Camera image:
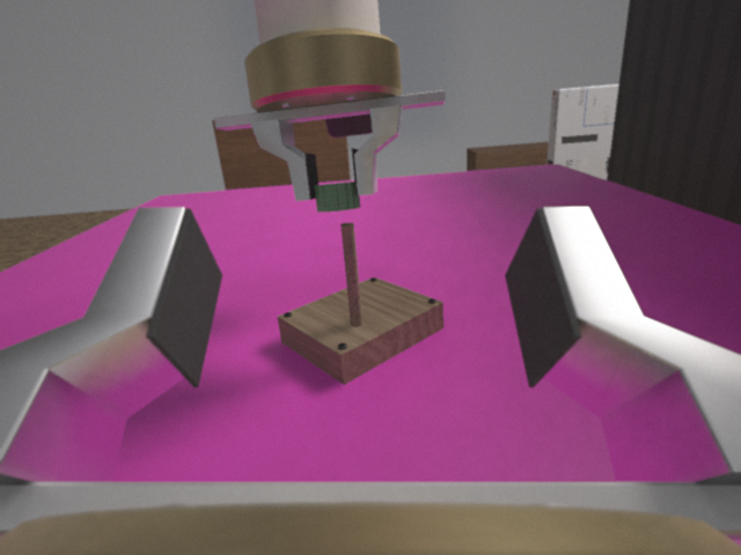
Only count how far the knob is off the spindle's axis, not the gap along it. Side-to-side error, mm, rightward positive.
-4 mm
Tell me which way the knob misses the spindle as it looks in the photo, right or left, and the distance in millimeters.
Left, 4 millimeters
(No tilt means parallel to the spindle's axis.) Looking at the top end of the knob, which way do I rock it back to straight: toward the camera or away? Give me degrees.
Toward the camera, 9°
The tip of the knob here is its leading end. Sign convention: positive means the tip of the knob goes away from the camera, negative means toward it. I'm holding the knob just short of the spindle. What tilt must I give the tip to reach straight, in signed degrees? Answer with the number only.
9
